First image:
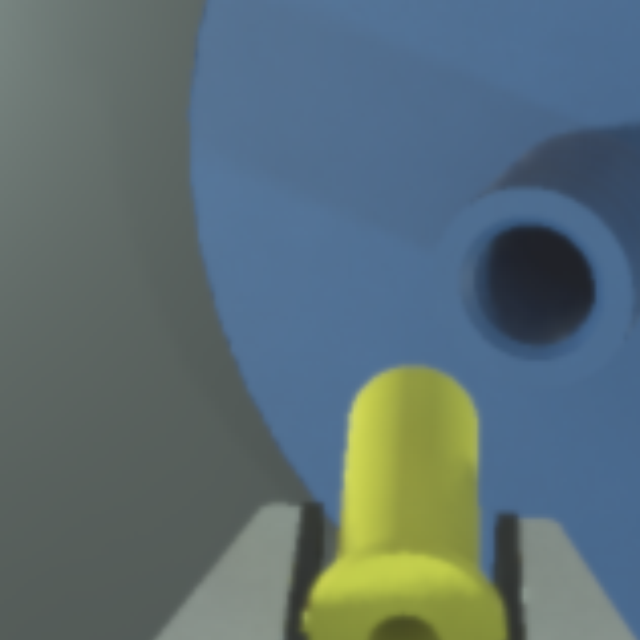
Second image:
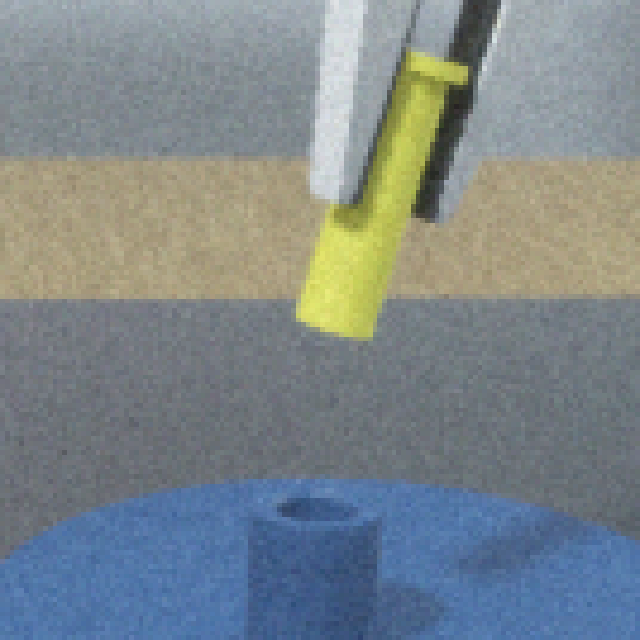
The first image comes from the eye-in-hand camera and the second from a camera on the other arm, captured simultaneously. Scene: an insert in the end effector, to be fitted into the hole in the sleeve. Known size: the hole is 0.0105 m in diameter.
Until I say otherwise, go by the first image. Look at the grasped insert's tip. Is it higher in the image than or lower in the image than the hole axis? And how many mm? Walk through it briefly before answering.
Tip at (413, 425), hole at (531, 288)
Gap along the axis ≈ 25.3 mm
Pushed straight in, it lands at (500, 327)
Its miss has a component of 41.6 px down in the image
Scale that way ≈ 11.53 px/mm
Offset = 41.6 / 11.53 = 3.6 mm
Final answer: 3.6 mm lower
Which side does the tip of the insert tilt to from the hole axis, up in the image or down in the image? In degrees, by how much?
4° up
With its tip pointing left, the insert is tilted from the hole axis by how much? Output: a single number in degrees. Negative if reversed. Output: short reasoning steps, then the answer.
Tip at (413, 425)
30 mm back along its center line: (405, 619)
If it were straight, that would be at (278, 579)
The difference has a component of 122.0 px right
At about 15.03 px/mm, that's 122.0 / 15.03 = 8.1 mm
Its back end leans asin(8.1 / 30) = 16° that way, so its tip points left
Final answer: 16
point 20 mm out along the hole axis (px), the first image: (466, 361)
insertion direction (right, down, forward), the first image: [0.32, -0.14, 0.94]
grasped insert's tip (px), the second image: (333, 327)
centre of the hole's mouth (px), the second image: (317, 504)
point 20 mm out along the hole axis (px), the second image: (325, 357)
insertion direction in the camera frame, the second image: [-0.02, 0.91, 0.42]
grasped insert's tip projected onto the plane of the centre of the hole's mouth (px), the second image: (323, 517)
